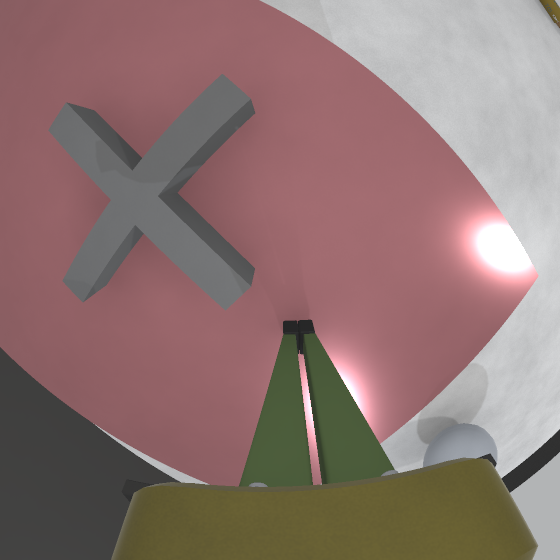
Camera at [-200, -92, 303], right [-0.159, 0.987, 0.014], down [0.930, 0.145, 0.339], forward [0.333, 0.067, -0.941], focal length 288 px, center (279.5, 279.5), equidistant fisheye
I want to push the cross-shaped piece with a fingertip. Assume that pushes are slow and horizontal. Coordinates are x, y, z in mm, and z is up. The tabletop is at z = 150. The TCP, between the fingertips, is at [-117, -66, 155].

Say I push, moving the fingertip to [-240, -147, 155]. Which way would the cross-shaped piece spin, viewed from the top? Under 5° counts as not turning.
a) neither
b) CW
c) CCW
c

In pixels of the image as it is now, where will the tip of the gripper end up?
[184, 95]

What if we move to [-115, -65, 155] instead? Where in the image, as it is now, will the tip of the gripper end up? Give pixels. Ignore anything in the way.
[298, 334]

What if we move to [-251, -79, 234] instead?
[356, 10]

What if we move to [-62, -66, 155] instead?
[282, 398]

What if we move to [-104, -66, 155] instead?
[293, 349]
